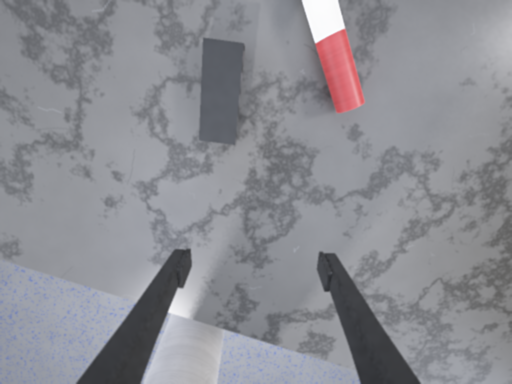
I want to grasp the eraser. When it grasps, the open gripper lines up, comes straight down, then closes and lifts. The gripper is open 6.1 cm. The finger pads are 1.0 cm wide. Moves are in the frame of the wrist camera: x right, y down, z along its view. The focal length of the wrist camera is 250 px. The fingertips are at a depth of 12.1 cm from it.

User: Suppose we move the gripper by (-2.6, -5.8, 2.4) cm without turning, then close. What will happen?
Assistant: The fingers miss it, and close on air.

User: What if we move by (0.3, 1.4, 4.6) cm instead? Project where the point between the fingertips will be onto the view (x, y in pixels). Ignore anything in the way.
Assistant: (260, 261)

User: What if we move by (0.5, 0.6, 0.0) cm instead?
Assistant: (265, 270)

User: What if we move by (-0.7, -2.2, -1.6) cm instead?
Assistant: (238, 216)

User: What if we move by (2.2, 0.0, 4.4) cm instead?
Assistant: (288, 240)

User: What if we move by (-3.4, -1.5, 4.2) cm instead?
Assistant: (203, 218)

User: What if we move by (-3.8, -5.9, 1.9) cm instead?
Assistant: (187, 143)

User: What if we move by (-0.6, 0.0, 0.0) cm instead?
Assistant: (241, 258)
